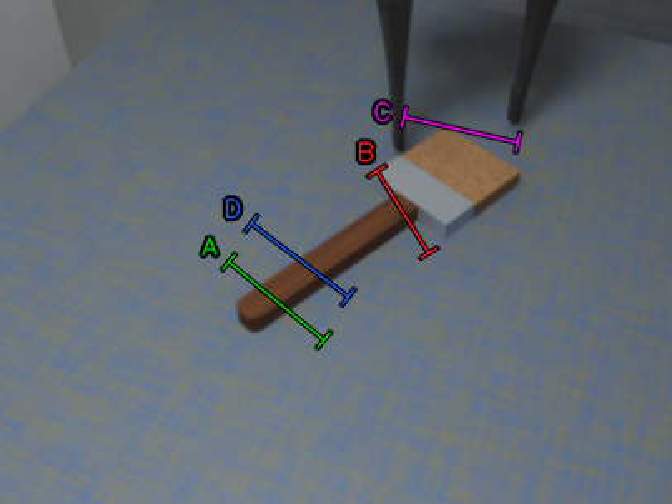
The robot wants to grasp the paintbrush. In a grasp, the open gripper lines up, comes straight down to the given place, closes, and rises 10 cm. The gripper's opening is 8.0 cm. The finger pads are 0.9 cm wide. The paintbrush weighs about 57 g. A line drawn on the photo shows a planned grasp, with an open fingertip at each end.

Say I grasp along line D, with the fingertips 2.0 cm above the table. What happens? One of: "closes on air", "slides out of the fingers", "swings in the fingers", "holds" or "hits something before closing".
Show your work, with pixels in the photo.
Open fingertips: [251, 223] and [348, 297]
Way in: clear.
Between the pads: nothing. They close 0.8 cm short of it.
Answer: closes on air
